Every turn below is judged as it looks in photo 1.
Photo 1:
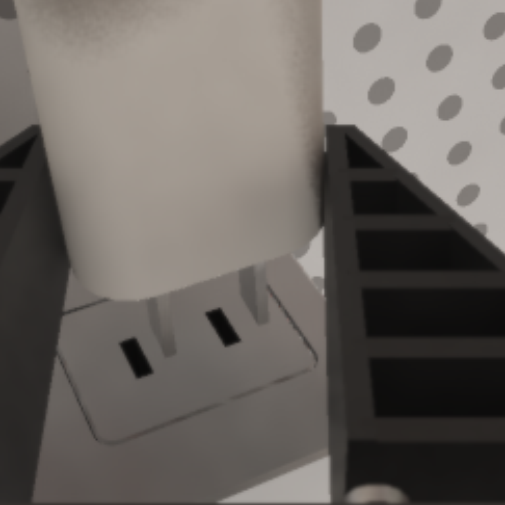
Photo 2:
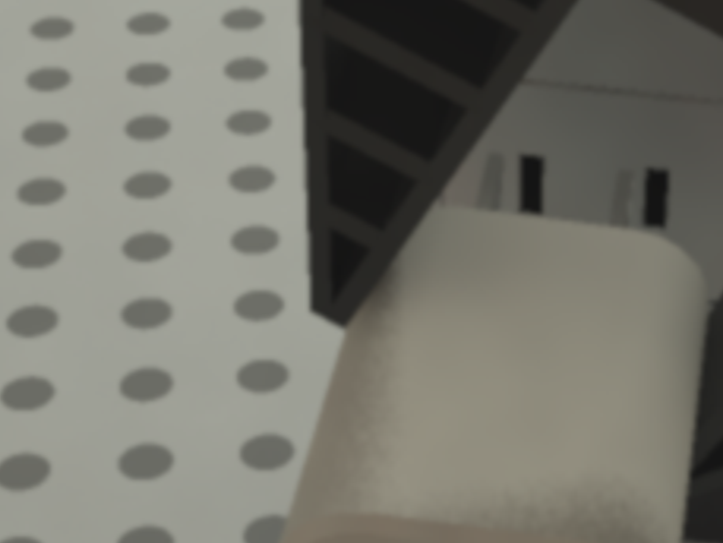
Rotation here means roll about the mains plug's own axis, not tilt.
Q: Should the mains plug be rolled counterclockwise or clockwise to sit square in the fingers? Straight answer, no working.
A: Clockwise
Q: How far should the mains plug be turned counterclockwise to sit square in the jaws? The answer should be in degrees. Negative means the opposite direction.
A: -24
